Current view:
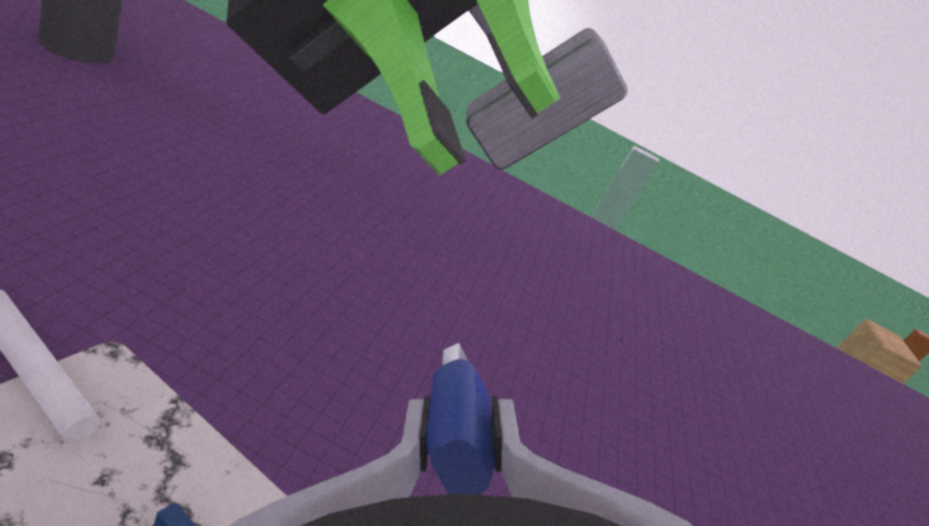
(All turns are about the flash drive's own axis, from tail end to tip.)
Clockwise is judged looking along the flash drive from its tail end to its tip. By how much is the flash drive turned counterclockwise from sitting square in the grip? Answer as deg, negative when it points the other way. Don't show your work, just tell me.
25.9
